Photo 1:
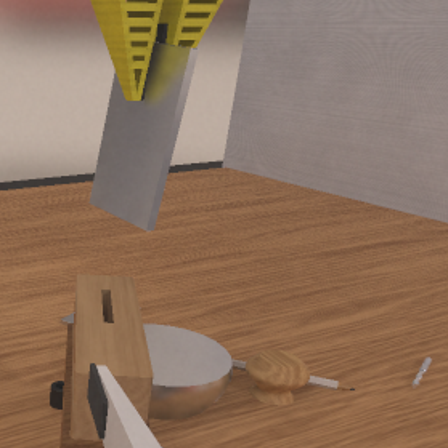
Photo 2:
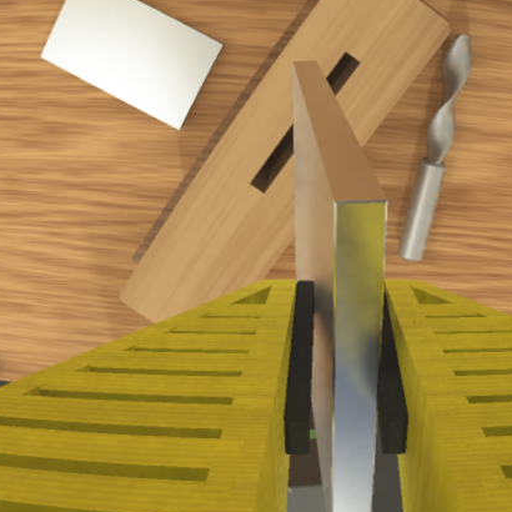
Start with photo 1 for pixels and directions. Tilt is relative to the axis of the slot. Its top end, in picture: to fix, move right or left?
left
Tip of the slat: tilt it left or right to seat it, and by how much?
Right by 6.7°
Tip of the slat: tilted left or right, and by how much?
Left by 6.7°
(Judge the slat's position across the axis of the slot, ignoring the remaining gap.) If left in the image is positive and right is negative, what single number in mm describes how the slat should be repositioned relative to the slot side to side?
+2.0 mm
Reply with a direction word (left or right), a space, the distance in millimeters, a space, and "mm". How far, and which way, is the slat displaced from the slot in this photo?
right 2.0 mm
